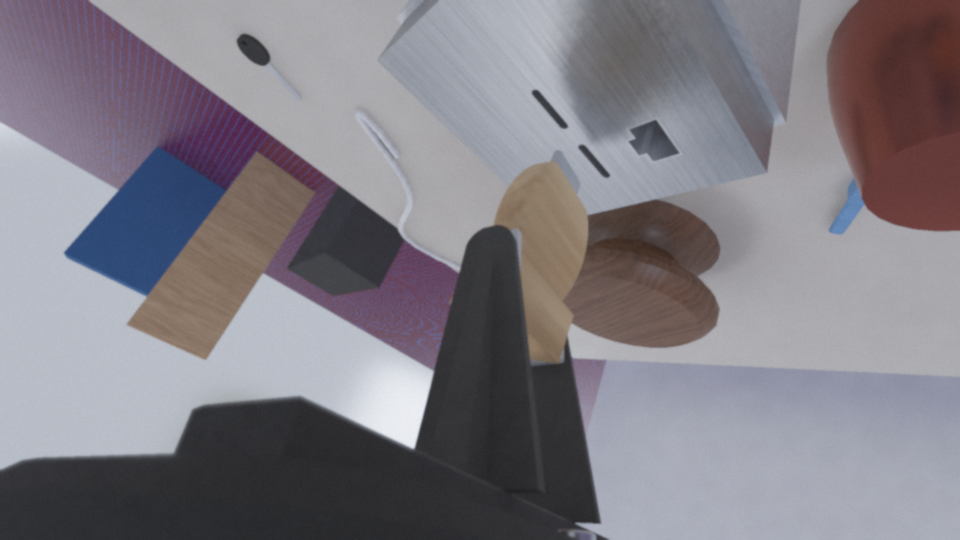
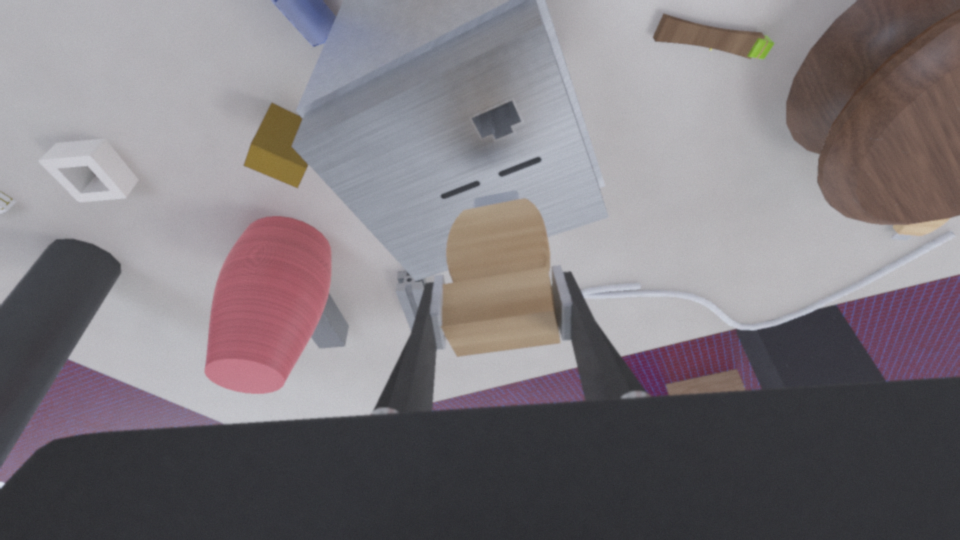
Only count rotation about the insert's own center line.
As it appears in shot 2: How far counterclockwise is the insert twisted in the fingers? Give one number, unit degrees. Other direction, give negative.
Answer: 9

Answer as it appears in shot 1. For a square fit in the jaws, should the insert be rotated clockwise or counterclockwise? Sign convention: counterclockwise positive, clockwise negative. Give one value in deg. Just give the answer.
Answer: -9

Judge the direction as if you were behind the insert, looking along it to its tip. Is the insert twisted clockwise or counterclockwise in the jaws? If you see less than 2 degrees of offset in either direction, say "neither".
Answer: counterclockwise

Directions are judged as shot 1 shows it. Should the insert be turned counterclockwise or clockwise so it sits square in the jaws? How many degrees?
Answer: clockwise, 9 degrees
